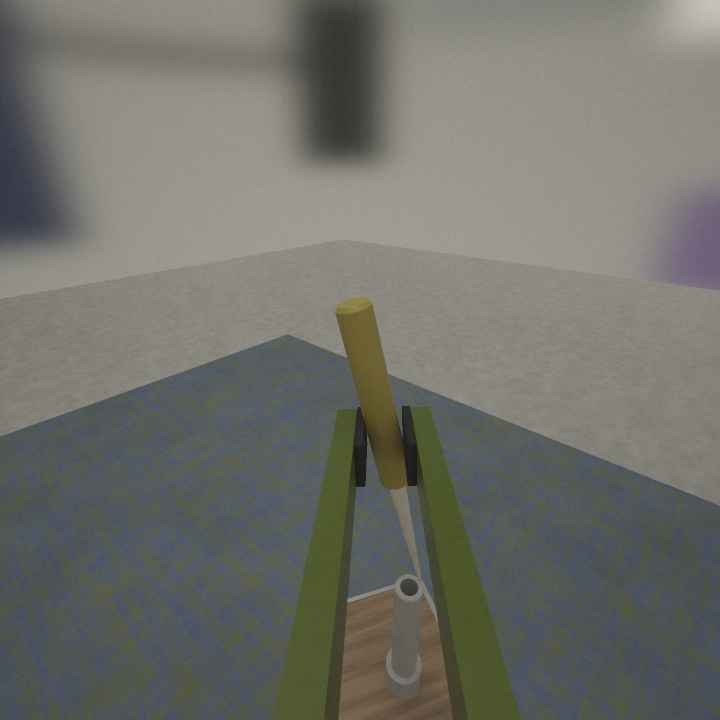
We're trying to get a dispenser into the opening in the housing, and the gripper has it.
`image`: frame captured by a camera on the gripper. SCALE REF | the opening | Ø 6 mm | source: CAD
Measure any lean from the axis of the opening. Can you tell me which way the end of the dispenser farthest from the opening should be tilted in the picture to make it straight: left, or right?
Right

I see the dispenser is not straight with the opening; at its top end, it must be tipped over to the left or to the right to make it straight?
It must be tipped to the right.

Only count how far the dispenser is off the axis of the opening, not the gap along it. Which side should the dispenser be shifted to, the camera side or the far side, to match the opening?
The camera side, 3 mm.

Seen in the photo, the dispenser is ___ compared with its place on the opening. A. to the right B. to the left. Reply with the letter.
A

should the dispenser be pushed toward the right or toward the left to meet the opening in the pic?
toward the left
